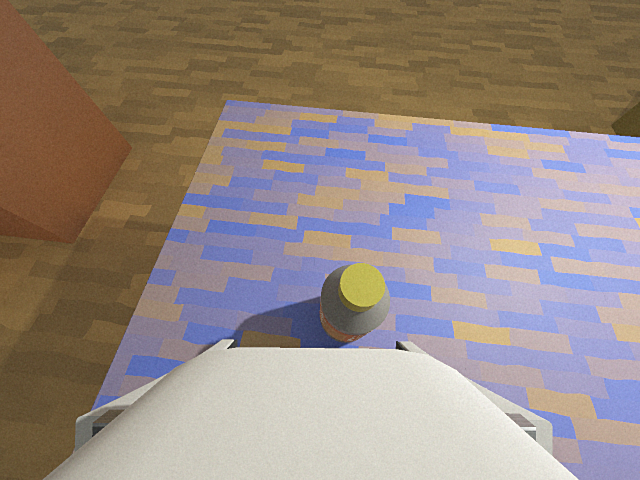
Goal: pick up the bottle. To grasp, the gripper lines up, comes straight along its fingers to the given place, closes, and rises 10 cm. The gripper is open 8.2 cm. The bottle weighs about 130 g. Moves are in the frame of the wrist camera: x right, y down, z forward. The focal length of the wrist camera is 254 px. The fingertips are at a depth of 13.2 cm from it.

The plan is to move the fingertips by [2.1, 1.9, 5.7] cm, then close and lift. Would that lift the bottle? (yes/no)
no

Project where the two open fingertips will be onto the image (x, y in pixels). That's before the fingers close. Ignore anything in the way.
[290, 339] and [400, 340]

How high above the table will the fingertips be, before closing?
6.1 cm

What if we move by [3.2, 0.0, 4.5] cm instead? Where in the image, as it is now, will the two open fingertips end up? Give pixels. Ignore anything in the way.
[303, 319] and [421, 320]

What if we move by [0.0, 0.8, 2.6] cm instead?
[251, 340] and [382, 342]

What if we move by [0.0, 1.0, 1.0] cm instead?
[243, 355] and [390, 356]

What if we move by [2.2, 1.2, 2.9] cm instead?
[287, 346] and [417, 347]
